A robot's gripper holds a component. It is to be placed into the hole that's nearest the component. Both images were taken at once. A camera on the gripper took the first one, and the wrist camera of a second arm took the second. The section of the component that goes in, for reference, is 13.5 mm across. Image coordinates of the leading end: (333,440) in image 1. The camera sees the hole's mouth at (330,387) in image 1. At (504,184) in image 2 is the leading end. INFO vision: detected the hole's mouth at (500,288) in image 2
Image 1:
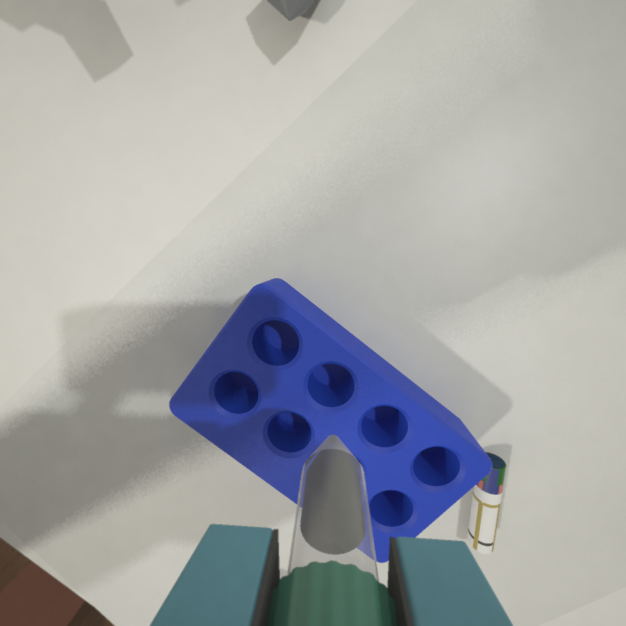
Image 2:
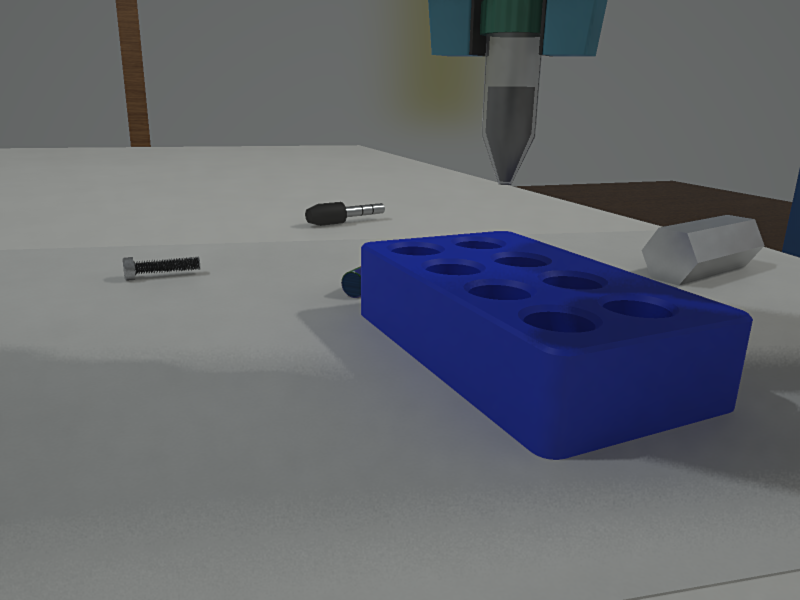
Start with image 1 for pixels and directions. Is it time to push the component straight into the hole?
Yes. It's lined up and straight, so slide it straight in.
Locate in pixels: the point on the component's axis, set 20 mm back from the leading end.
(332,508)
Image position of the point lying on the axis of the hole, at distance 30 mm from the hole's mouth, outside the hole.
(328,442)
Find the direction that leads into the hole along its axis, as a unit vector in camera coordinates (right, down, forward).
[0.08, -0.20, 0.98]
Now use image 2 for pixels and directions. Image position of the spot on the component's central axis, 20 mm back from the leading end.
(510,103)
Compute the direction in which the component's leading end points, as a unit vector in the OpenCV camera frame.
[-0.02, 0.95, 0.31]
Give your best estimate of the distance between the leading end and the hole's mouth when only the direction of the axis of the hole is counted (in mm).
28
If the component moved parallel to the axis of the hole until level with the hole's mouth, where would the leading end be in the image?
(497,287)
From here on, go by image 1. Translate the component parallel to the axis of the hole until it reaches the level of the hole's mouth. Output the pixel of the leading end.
(333,390)
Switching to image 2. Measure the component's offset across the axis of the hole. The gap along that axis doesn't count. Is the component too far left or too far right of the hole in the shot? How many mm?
Left, 1 mm
